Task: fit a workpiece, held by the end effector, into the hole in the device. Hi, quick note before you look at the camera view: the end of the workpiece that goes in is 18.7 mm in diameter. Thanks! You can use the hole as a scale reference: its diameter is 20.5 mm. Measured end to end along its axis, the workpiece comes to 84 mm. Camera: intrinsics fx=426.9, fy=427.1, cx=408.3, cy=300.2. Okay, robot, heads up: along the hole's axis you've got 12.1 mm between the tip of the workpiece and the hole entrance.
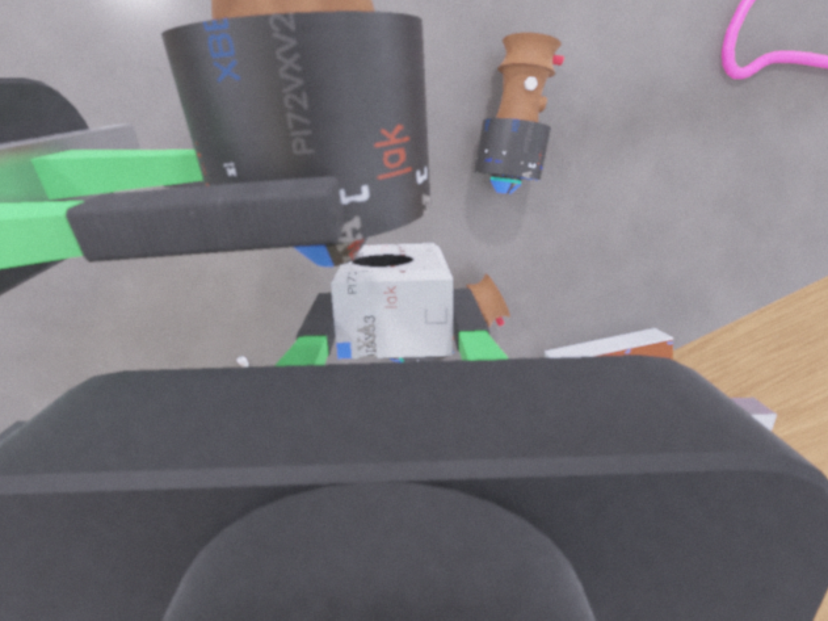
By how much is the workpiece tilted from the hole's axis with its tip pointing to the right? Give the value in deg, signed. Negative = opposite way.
3

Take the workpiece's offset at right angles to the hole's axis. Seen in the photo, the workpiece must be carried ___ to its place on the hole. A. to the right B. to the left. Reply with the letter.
A

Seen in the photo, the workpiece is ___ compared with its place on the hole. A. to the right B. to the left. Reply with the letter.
B

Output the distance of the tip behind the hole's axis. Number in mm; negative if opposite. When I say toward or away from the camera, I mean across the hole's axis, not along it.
-49.8

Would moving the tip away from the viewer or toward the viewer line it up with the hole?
away

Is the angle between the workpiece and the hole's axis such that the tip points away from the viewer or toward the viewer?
away

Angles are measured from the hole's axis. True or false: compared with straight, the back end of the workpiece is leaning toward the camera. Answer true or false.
true

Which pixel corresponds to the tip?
x=334, y=258

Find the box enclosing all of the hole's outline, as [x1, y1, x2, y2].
[351, 253, 414, 267]

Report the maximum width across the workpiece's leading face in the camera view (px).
42

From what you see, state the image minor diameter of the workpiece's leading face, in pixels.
15

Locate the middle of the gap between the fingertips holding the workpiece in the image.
x=354, y=173

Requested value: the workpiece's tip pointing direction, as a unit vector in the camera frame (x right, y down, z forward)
[0.07, 0.88, 0.46]

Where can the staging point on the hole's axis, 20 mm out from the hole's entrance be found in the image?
x=380, y=197

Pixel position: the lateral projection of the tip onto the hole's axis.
x=381, y=222

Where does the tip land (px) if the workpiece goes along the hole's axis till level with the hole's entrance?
x=339, y=314

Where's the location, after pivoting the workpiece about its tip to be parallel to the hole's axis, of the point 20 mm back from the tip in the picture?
x=326, y=156
